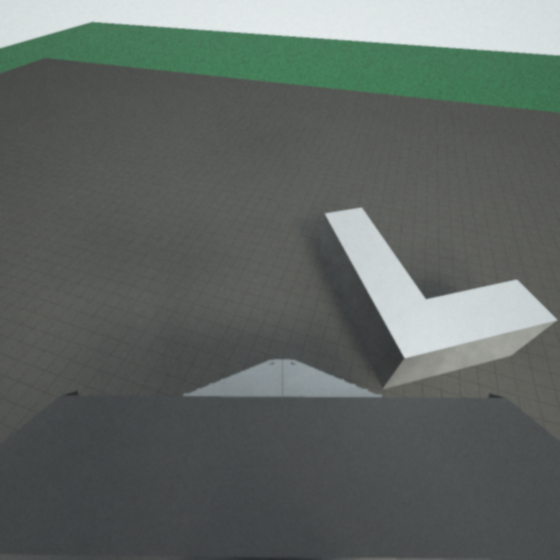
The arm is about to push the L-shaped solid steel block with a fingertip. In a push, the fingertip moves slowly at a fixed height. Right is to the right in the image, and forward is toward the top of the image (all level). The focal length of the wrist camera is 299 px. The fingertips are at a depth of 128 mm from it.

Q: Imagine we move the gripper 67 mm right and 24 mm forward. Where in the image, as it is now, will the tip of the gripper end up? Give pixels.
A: (420, 317)

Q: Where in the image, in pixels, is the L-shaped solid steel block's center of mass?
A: (402, 301)

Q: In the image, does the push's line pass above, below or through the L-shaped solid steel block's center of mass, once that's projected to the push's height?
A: Below it

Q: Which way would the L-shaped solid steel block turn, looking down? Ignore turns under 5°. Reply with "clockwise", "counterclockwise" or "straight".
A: counterclockwise
